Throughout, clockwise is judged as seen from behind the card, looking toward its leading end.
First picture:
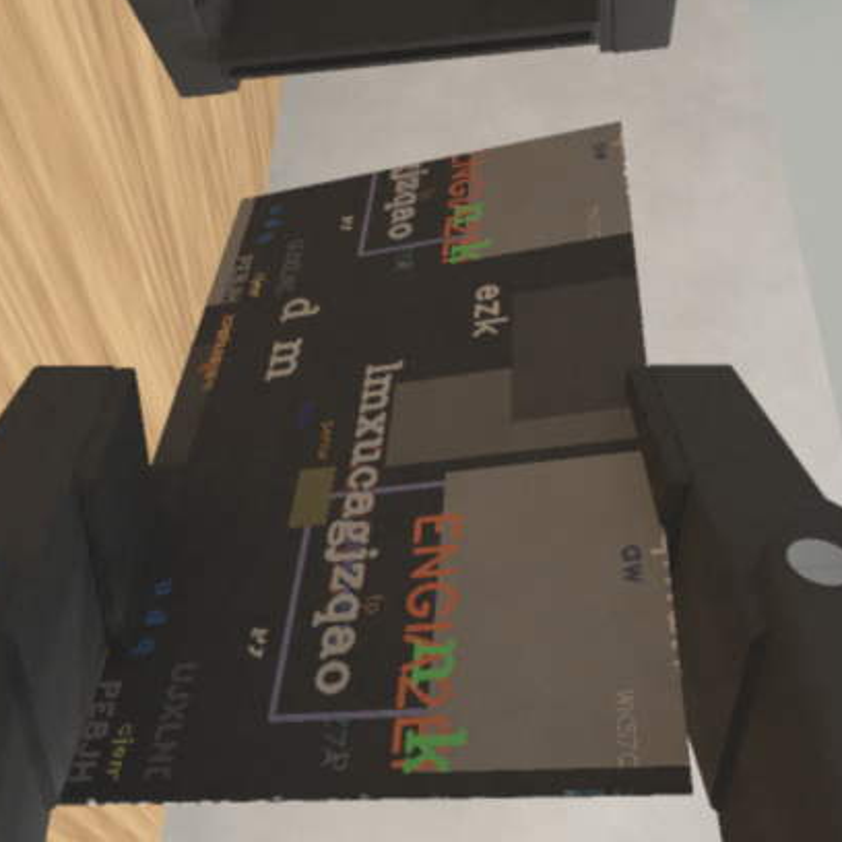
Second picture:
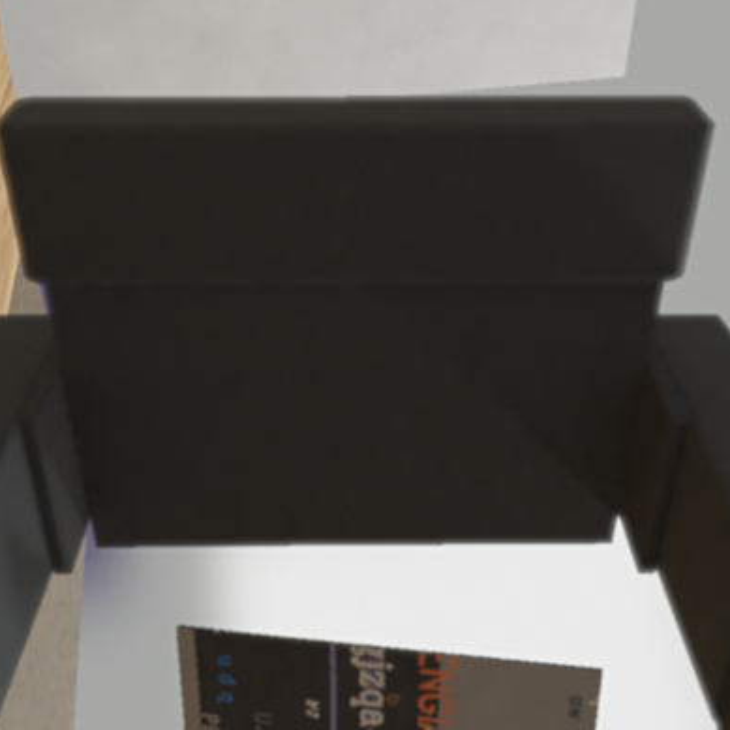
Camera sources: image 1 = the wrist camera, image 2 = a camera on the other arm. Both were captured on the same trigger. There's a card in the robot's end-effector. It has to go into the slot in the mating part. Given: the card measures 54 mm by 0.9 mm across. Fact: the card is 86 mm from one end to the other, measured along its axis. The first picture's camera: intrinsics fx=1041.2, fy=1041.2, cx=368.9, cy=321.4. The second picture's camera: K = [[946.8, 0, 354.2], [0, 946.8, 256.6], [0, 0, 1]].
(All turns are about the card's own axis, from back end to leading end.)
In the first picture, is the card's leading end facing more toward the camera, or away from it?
Away

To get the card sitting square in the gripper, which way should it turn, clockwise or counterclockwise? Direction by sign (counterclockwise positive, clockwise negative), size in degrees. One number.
-18
